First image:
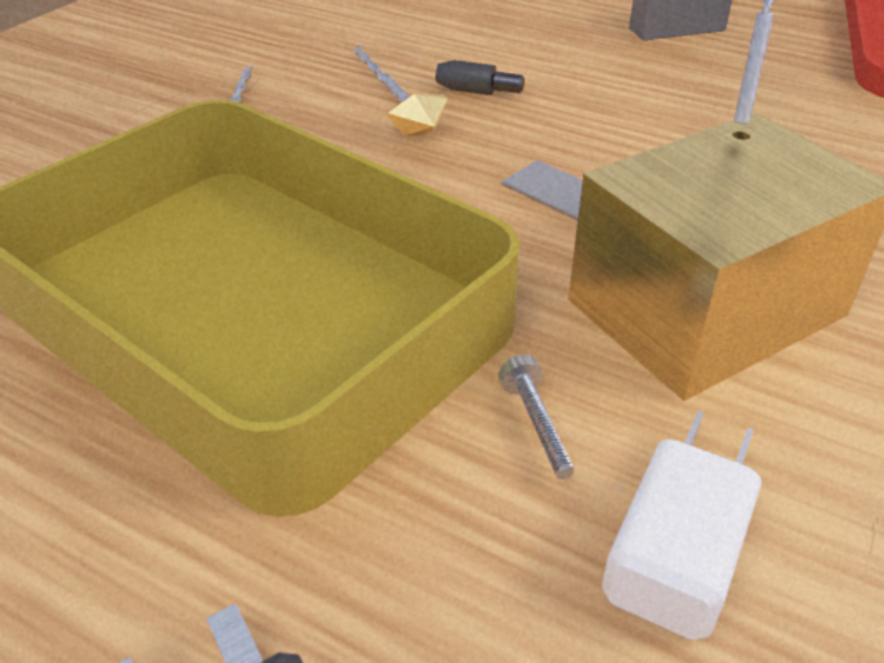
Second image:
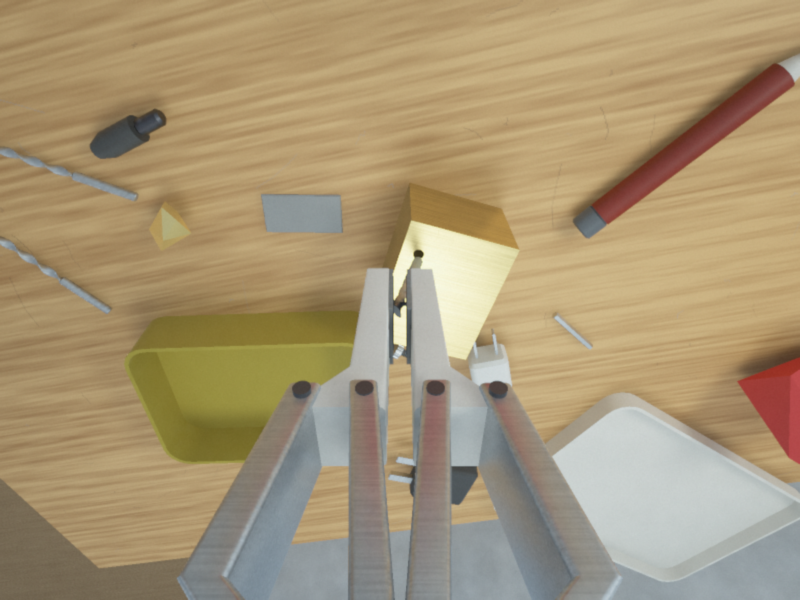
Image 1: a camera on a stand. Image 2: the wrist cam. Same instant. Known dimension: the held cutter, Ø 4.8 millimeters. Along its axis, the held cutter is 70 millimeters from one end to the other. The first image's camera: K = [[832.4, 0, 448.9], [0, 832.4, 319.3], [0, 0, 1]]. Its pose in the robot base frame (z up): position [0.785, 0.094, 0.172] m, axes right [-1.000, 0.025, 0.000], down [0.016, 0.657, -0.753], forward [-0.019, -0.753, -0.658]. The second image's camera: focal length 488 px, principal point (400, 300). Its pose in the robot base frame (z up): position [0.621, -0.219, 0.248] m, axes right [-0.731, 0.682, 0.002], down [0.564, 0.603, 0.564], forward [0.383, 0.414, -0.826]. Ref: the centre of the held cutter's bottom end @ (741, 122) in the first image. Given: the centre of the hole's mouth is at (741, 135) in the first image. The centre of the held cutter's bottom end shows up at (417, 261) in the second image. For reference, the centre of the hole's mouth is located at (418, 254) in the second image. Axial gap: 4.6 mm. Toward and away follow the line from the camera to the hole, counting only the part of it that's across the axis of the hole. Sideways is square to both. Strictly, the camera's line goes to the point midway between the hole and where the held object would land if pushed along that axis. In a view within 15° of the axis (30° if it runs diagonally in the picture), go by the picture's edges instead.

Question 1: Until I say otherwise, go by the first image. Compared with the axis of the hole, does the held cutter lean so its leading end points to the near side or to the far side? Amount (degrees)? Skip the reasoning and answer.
near side, 18 deg
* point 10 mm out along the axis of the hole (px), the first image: (749, 105)
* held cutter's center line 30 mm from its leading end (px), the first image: (764, 17)
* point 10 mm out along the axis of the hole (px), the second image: (419, 265)
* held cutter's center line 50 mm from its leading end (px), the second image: (404, 294)
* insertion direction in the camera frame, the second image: [0.00, -0.56, 0.83]
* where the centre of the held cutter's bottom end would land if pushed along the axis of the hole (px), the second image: (417, 256)
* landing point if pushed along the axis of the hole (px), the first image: (737, 136)
